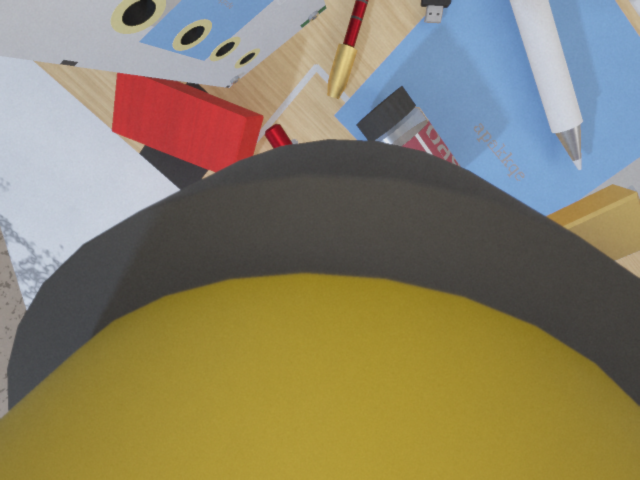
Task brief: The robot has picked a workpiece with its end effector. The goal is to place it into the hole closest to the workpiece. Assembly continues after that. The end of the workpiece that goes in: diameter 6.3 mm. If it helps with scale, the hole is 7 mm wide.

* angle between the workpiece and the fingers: 89°
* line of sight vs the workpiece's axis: 85°
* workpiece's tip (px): [270, 127]
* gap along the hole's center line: 2.56 cm
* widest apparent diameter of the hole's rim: 23 px
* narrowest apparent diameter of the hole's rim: 8 px
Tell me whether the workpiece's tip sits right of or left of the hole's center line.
left
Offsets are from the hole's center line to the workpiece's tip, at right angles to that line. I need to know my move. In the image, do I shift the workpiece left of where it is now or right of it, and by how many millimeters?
Right of it, 1.4 mm
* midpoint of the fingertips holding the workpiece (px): [346, 238]
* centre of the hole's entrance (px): [225, 49]
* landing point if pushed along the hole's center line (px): [221, 52]
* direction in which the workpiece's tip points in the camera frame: [-0.54, -0.80, -0.26]
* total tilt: 0°
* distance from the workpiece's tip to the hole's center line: 0.14 cm
